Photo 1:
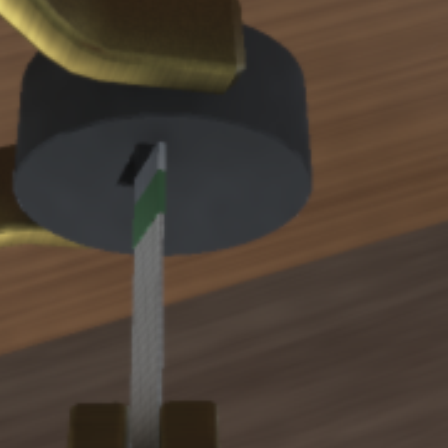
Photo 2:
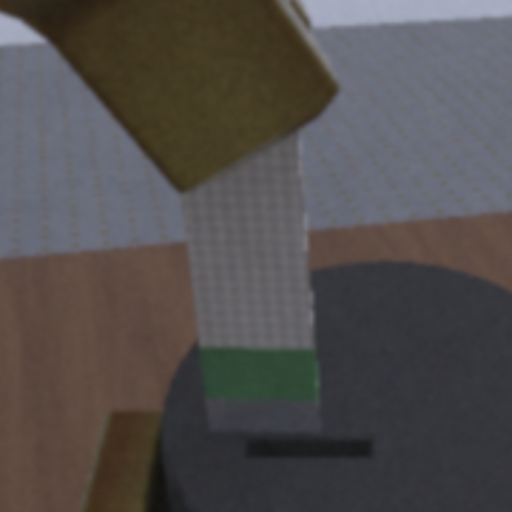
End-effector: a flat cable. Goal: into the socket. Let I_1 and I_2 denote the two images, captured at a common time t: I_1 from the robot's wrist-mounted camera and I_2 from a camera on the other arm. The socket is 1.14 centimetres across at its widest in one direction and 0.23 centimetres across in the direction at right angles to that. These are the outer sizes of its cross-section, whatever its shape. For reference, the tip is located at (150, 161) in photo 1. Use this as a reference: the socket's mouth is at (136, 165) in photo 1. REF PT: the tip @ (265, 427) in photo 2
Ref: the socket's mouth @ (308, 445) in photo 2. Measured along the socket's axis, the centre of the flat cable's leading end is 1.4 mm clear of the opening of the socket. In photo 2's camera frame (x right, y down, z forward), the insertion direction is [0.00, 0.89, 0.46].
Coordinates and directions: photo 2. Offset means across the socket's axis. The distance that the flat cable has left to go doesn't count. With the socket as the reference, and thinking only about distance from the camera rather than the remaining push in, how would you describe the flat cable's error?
Further from the camera than the target
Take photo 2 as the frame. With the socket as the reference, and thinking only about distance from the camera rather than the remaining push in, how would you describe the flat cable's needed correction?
Closer to the camera
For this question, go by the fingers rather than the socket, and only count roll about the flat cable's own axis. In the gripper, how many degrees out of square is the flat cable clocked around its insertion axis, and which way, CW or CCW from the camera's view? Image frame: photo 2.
19° CW
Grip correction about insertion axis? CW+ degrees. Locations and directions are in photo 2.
-19°
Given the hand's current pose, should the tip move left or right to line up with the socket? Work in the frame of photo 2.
Right
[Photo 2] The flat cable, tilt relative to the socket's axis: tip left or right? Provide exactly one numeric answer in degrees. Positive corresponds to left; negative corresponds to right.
-1
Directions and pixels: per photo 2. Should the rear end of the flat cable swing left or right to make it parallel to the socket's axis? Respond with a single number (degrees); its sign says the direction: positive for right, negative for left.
1
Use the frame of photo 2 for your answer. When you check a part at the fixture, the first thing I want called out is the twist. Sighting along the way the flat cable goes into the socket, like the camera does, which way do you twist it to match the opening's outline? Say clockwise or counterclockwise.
counterclockwise
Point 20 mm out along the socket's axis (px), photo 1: (134, 309)
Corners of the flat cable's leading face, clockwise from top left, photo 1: (158, 141), (165, 142), (141, 180), (134, 179)
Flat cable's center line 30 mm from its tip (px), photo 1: (146, 389)
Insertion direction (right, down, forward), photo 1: [-0.03, -0.80, 0.61]
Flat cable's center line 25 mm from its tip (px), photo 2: (243, 209)
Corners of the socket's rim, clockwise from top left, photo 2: (247, 436), (371, 436), (370, 455), (244, 455)
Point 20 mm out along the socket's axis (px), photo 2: (299, 273)
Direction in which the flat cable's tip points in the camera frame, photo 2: [0.02, 0.88, 0.48]
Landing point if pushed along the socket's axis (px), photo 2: (266, 438)
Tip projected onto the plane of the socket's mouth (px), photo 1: (150, 152)
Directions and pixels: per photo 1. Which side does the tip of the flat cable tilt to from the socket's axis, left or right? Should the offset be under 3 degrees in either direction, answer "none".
none
